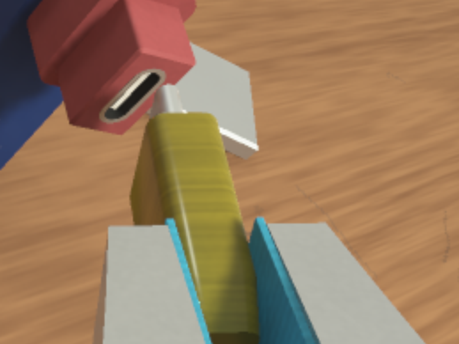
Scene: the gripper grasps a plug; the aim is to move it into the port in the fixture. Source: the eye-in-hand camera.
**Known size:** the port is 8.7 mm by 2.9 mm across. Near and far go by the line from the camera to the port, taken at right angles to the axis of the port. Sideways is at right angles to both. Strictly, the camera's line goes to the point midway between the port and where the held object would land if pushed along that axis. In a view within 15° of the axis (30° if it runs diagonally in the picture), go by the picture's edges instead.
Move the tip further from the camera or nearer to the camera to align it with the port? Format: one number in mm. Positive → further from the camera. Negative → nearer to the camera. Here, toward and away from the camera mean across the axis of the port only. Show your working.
Tip at (161, 112), port at (131, 96)
Gap along the axis ≈ 4.9 mm
Pushed straight in, it lands at (150, 76)
Its miss has a component of 12.7 px nearer to the camera
Scale that way ≈ 5.05 px/mm
Offset = 12.7 / 5.05 = 2.5 mm
So: 2.5
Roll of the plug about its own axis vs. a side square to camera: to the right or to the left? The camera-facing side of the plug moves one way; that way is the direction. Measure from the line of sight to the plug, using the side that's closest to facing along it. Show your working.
Across its tip, its midline runs from (149, 112) to (172, 111)
Square to the camera, that would run from (149, 115) to (172, 109)
So it's rolled about 19° to the right
So: right
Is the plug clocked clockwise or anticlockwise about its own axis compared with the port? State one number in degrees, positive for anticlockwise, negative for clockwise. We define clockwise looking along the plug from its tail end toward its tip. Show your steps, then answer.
Across its tip, its midline runs from (149, 112) to (172, 111)
Matched to the port, that would run from (152, 108) to (170, 115)
So it's rolled about 27° anticlockwise
So: 27
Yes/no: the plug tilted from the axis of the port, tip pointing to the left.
no
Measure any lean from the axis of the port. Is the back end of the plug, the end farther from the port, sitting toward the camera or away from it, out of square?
Toward the camera
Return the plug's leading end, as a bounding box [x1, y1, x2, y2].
[145, 83, 177, 139]
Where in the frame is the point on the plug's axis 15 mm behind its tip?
(182, 215)
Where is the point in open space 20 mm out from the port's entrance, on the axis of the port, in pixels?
(176, 247)
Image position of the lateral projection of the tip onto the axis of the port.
(141, 131)
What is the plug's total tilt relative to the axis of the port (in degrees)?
13
